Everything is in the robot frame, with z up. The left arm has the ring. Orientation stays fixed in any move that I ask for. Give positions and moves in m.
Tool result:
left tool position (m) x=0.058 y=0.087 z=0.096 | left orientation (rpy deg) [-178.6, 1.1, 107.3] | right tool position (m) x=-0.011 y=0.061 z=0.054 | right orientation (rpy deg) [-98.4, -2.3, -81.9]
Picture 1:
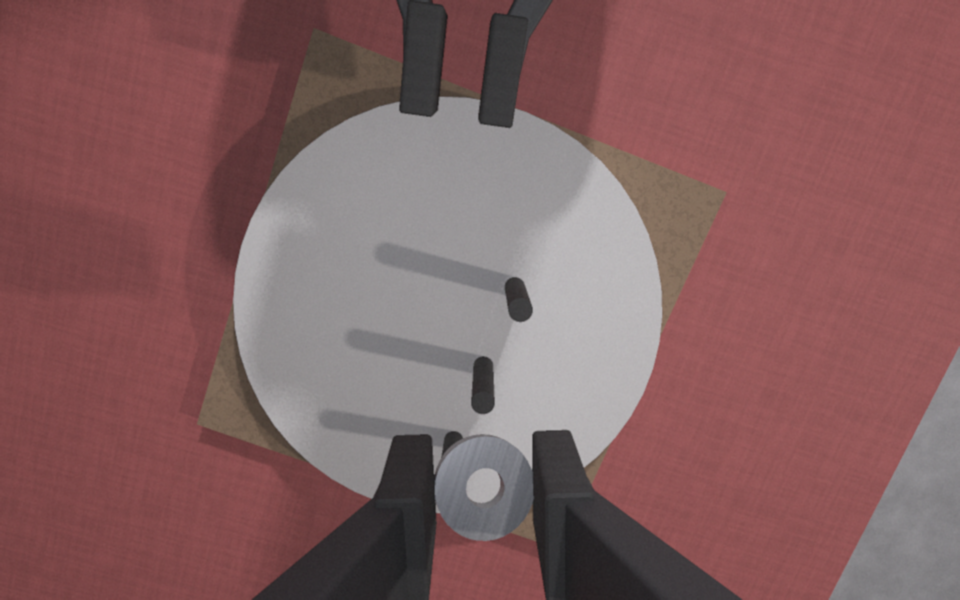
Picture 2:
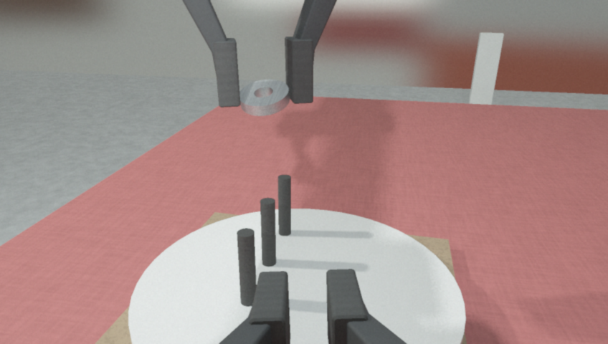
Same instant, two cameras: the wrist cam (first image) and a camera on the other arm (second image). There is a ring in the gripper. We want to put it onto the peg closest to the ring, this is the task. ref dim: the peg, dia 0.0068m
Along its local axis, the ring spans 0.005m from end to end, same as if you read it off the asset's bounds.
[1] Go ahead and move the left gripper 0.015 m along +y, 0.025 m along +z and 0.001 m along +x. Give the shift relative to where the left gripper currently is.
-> x=0.001 y=0.015 z=0.025
